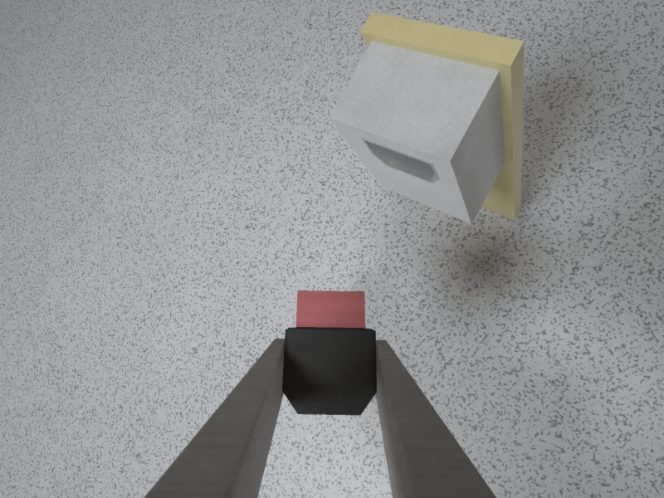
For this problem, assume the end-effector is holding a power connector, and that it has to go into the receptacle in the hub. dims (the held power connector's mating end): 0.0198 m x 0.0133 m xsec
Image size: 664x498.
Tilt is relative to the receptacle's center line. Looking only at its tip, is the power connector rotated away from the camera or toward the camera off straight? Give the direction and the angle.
Away from the camera, 19°

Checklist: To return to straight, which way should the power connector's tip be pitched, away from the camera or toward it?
The tip should be pitched 19° toward the camera.

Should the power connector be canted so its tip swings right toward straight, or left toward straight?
Right

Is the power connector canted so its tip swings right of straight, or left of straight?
Left

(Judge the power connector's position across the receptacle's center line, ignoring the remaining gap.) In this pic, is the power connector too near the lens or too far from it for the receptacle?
Too far
